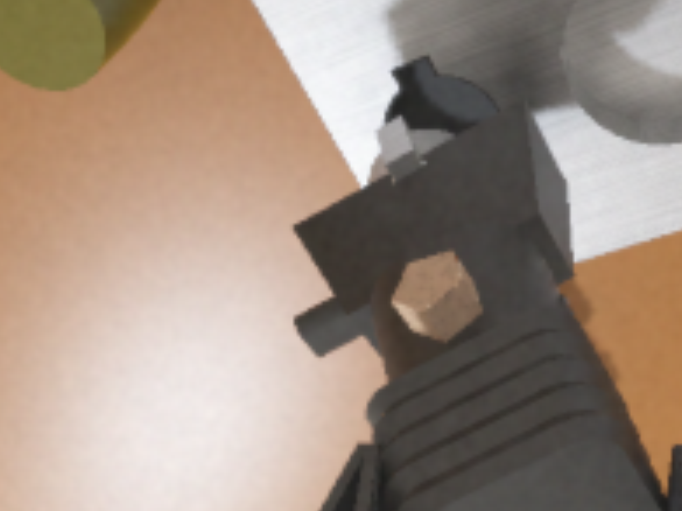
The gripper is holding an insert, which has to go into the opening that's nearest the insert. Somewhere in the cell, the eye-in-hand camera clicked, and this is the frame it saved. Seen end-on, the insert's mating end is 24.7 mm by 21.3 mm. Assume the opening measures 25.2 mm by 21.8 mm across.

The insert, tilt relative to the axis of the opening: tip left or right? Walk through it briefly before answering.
Tip at (422, 176)
50 mm back along its center line: (480, 350)
If it were straight, that would be at (380, 345)
The difference has a component of 98.7 px right
At about 6.36 px/mm, that's 98.7 / 6.36 = 15.5 mm
Its tail end leans asin(15.5 / 50) = 18° that way, so its tip points left
Answer: left
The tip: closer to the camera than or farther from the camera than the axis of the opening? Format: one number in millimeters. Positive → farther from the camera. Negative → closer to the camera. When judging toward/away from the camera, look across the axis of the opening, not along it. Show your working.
Tip at (422, 176), opening at (444, 132)
Gap along the axis ≈ 9.5 mm
Pushed straight in, it lands at (429, 151)
Its miss has a component of 21.7 px farther from the camera
Scale that way ≈ 4.59 px/mm
Offset = 21.7 / 4.59 = 4.7 mm
Answer: 4.7
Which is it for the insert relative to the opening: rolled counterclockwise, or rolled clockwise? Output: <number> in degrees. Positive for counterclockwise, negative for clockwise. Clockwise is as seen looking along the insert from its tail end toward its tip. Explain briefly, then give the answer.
Across its tip, its midline runs from (376, 201) to (469, 151)
Matched to the opening, that would run from (376, 201) to (469, 152)
So it's rolled about 1° counterclockwise
Answer: 1
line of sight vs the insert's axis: 34 degrees
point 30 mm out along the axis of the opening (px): (424, 219)
